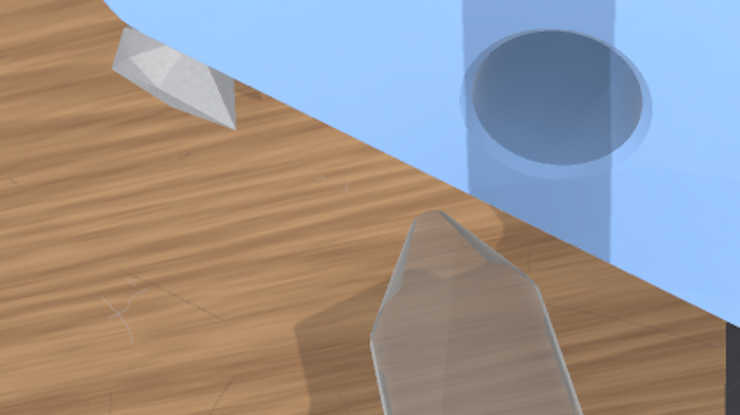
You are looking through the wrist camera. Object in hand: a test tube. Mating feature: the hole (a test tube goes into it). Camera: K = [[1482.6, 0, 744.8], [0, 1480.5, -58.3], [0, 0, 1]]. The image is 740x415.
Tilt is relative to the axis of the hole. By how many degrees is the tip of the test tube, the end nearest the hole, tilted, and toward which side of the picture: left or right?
20° to the left
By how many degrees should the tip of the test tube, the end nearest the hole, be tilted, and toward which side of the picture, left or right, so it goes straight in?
20° to the right
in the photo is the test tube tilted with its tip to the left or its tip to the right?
left
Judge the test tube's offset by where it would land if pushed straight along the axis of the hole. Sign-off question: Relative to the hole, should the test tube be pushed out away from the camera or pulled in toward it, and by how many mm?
In toward the camera, 16 mm
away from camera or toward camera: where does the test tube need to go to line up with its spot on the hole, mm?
toward camera, 16 mm
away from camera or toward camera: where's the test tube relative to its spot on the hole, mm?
away from camera, 16 mm
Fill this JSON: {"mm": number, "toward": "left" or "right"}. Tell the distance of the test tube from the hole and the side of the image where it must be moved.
{"mm": 11, "toward": "right"}
